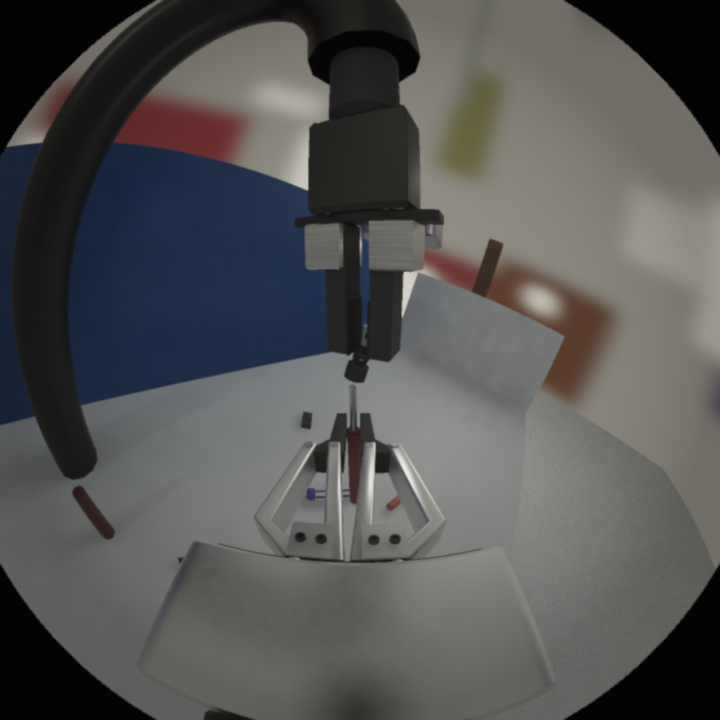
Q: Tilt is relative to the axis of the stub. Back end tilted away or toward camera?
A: away

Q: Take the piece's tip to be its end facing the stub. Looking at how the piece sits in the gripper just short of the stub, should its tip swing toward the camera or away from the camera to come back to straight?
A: Its tip should swing 5° away from the camera.

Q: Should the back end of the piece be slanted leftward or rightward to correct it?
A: It should be slanted leftward.

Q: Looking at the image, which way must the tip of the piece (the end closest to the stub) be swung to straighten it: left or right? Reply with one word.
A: right
